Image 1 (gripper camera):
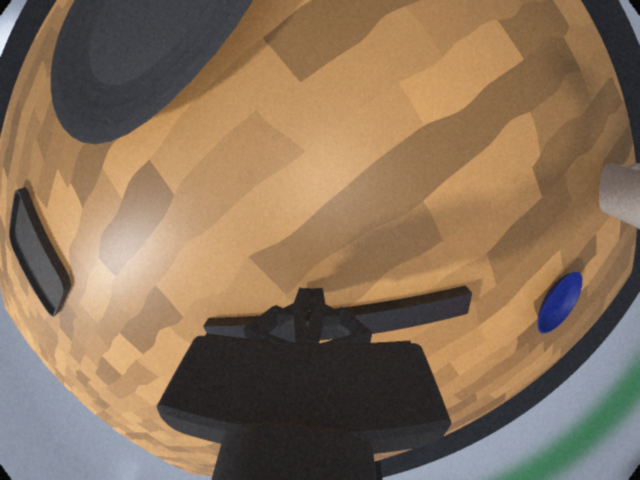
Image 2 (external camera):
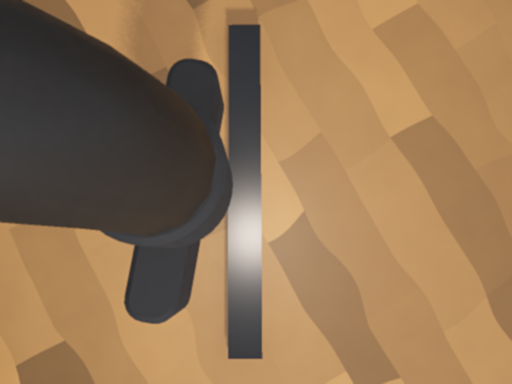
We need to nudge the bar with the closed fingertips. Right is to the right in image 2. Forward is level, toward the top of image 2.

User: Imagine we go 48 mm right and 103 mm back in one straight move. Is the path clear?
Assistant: No
